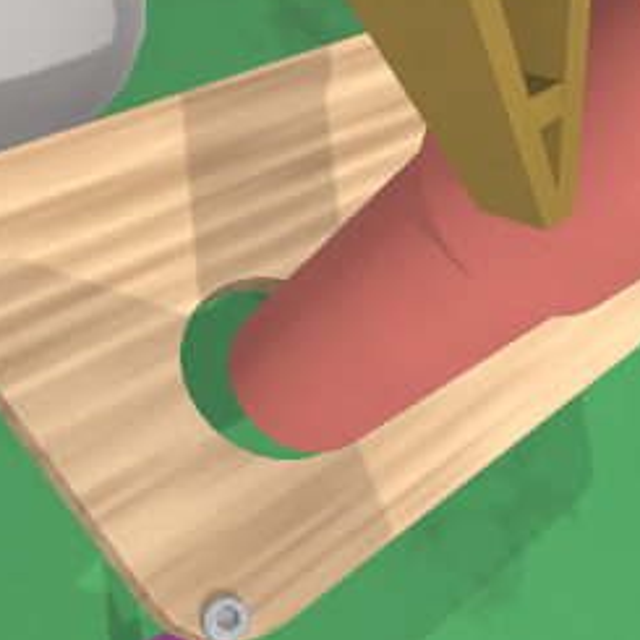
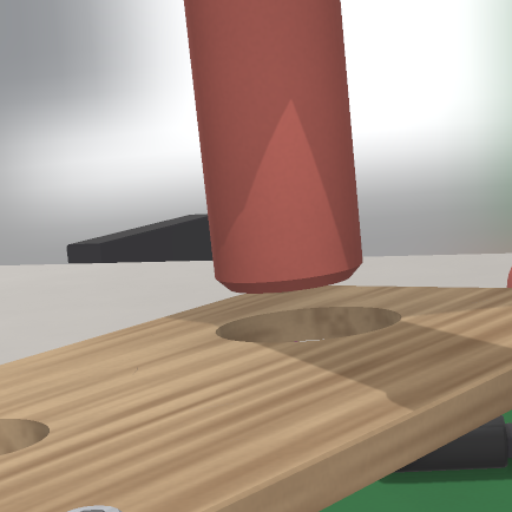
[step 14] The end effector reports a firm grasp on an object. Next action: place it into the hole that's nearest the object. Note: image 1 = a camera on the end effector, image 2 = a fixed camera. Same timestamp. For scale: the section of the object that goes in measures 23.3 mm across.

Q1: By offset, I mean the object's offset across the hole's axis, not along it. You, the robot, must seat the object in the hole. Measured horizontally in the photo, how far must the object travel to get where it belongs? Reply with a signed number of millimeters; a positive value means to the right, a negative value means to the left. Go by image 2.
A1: +2.3 mm
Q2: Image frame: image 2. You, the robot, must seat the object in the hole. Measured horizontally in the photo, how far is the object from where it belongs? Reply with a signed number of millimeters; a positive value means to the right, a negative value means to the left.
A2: -2.3 mm
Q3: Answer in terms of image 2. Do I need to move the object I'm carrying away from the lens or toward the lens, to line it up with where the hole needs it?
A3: I need to move it toward the lens.
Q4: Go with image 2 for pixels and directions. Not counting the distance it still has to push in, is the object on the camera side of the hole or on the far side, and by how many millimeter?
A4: On the far side, 3.5 mm.
